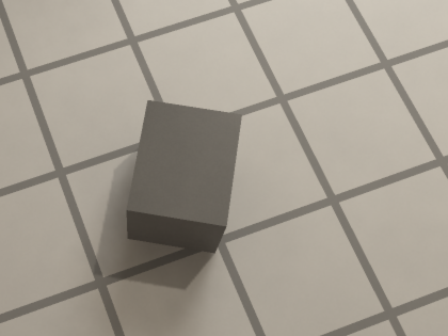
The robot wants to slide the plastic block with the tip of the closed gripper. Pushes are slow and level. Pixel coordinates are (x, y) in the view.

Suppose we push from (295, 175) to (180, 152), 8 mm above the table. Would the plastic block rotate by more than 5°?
Yes.

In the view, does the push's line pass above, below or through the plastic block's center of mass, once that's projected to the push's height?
Above it

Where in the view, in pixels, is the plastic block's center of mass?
(182, 179)

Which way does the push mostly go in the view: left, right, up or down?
left
